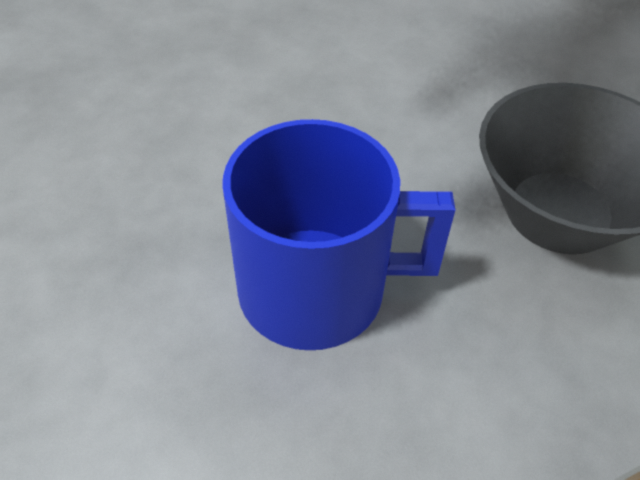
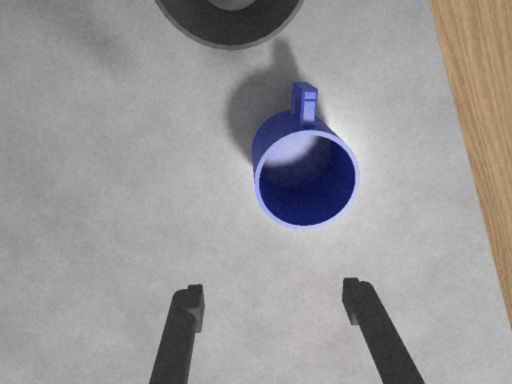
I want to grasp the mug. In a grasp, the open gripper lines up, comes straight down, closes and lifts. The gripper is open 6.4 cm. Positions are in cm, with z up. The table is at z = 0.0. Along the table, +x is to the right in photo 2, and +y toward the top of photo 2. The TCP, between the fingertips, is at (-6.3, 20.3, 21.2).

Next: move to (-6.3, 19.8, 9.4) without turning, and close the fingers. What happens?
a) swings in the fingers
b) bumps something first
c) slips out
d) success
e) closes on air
e

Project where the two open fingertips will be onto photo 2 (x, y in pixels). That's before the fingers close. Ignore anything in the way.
(220, 201) and (303, 198)

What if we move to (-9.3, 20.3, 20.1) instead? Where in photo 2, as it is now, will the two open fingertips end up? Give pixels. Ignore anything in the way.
(144, 282) and (276, 277)

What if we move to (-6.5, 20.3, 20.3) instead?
(202, 283) and (334, 277)

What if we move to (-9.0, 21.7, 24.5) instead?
(116, 325) and (295, 317)

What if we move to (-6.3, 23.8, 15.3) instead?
(210, 180) and (321, 176)
